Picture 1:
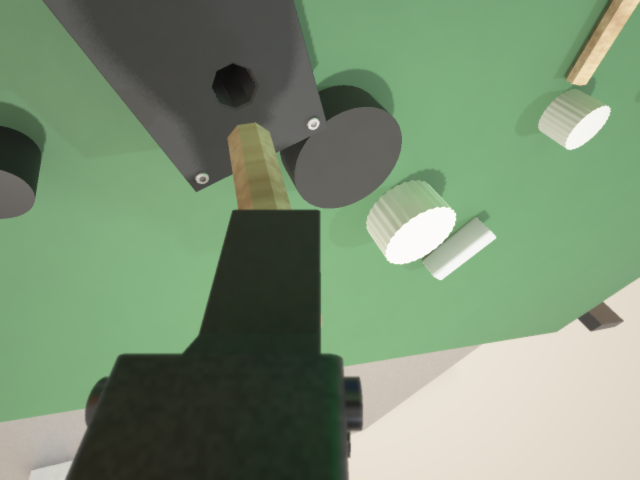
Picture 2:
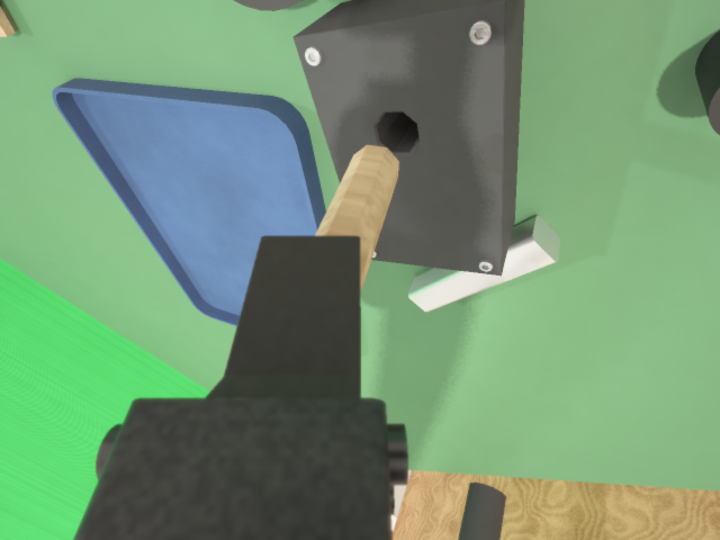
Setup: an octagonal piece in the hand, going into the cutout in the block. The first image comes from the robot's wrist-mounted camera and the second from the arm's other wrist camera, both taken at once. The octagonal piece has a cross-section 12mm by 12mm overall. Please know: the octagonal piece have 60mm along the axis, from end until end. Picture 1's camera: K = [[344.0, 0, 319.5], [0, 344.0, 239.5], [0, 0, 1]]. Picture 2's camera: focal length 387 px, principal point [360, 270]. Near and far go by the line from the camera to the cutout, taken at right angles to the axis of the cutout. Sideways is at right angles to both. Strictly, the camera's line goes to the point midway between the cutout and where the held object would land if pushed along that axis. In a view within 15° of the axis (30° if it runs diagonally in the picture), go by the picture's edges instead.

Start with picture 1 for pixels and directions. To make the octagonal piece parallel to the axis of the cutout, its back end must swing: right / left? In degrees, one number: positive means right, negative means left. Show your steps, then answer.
Leading end at [249, 141]
20 mm back along its center line: [259, 186]
If it were straight, that would be at [270, 183]
The difference has a component of 11.4 px left
At about 3.9 px/mm, that's 11.4 / 3.9 = 2.9 mm
Its back end leans asin(2.9 / 20) = 8° that way, so its leading end points right
So: 8
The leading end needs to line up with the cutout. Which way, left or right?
Right
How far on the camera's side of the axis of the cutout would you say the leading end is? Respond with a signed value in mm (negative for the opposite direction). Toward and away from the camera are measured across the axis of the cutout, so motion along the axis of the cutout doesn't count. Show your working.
Picture 1: leading end at [249, 141], cutout at [234, 87]
Picture 2: leading end at [376, 165], cutout at [397, 134]
Let g be the gap along the axis, d the offset away from picture 1's camera, and s the offset to the right in picture 1
s ≈ -3.6 mm
In picture 1 it looks 14.2 mm out along the axis: 0.45 g + 0.89 d + 0.03 s = 14.2
In picture 2 it looks 9.4 mm out along the axis: 0.57 g - 0.61 d + 0.55 s = 9.4
Solving: g = 24.1 mm, d = 3.9 mm
So: -3.9
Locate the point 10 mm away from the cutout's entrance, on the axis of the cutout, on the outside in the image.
[242, 102]
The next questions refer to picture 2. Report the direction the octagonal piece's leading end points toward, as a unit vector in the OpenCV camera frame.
[0.25, -0.73, 0.64]
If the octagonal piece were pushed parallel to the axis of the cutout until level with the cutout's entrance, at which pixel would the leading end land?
[405, 121]
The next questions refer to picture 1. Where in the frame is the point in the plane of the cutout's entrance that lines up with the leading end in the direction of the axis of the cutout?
[230, 102]
